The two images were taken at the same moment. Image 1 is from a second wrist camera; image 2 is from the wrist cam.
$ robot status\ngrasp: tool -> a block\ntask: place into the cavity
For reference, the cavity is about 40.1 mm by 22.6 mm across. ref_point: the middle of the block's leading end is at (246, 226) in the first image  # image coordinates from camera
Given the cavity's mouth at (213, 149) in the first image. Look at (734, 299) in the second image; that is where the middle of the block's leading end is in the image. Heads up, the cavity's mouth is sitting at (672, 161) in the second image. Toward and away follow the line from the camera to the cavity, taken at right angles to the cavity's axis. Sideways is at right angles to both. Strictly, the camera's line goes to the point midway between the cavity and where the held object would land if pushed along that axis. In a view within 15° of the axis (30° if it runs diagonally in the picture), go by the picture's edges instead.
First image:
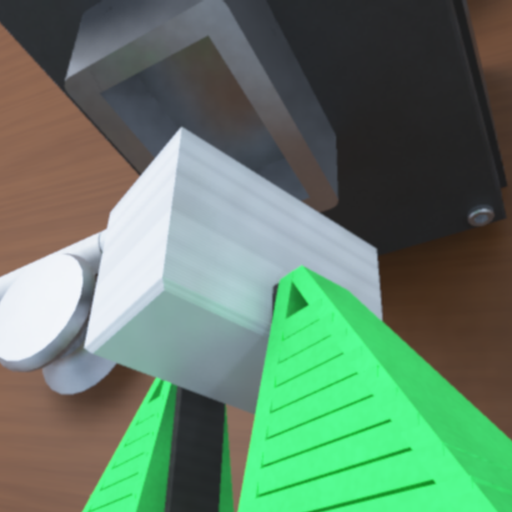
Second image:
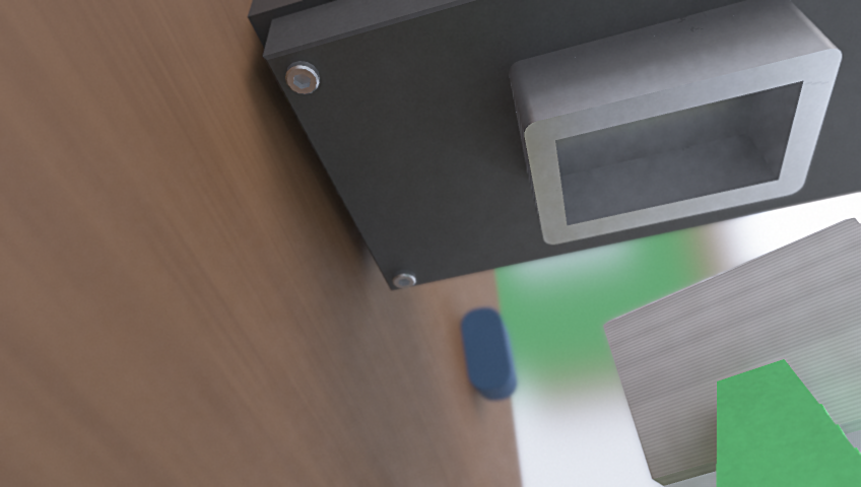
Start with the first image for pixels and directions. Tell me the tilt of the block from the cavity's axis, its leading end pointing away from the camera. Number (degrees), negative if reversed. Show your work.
Leading end at (246, 226)
20 mm back along its center line: (241, 329)
If it were straight, that would be at (241, 331)
The difference has a component of 1.6 px towards the camera
At about 3.61 px/mm, that's 1.6 / 3.61 = 0.4 mm
Its back end leans asin(0.4 / 20) = 1° that way, so its leading end points away from the camera
Answer: 1
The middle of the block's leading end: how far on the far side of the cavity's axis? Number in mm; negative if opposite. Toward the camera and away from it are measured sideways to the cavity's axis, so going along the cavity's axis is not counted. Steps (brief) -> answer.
The first image: leading end at (246, 226), cavity at (213, 149)
The second image: leading end at (734, 299), cavity at (672, 161)
Let g be the gap along the axis, d the offset away from the first image's camera, and s the offset to the right in the first image
s ≈ 6.8 mm
In the first image it looks 11.2 mm out along the axis: 0.67 g + 0.74 d - 0.03 s = 11.2
In the second image it looks 24.9 mm out along the axis: 0.73 g - 0.55 d + 0.41 s = 24.9
Solving: g = 24.9 mm, d = -7.1 mm
Answer: -7.1
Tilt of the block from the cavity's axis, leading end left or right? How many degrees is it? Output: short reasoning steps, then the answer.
Leading end at (246, 226)
20 mm back along its center line: (241, 329)
If it were straight, that would be at (241, 331)
The difference has a component of 0.1 px right
At about 6.79 px/mm, that's 0.1 / 6.79 = 0.0 mm
Its back end leans asin(0.0 / 20) = 0° that way
Answer: 0°
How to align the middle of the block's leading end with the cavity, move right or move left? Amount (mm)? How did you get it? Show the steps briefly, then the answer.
Leading end at (246, 226), cavity at (213, 149)
Gap along the axis ≈ 24.9 mm
Pushed straight in, it lands at (251, 120)
Its miss has a component of 36.3 px right
Scale that way ≈ 5.36 px/mm
Offset = 36.3 / 5.36 = 6.8 mm
Answer: left, 6.8 mm
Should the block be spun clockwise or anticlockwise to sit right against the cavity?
clockwise
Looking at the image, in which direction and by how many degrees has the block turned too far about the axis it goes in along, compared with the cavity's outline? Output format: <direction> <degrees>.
counterclockwise 23
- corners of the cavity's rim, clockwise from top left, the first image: (99, 93), (208, 35), (310, 197), (216, 230)
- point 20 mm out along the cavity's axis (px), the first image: (206, 230)
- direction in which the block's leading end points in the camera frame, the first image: [0.05, -0.87, 0.49]
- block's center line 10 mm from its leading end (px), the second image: (761, 352)
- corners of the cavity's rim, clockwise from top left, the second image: (555, 140), (803, 80), (778, 179), (566, 225)
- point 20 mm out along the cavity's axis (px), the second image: (713, 243)
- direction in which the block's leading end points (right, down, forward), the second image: [-0.07, -0.75, 0.65]
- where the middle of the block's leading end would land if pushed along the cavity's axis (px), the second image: (683, 194)
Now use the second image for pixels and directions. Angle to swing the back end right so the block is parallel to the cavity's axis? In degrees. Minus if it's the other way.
-1
